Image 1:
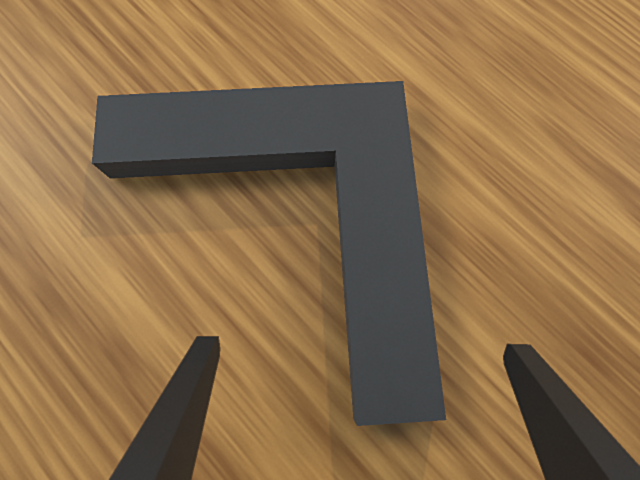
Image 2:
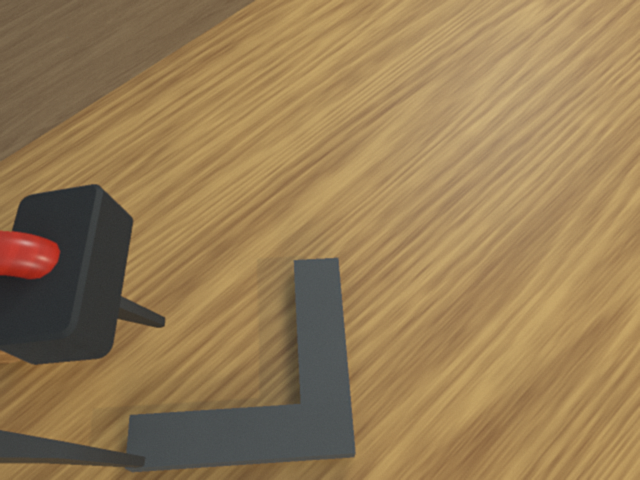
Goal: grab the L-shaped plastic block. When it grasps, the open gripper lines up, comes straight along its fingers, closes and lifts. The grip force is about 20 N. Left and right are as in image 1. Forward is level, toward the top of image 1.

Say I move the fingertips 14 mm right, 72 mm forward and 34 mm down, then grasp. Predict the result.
The fingers miss it, and close on air.
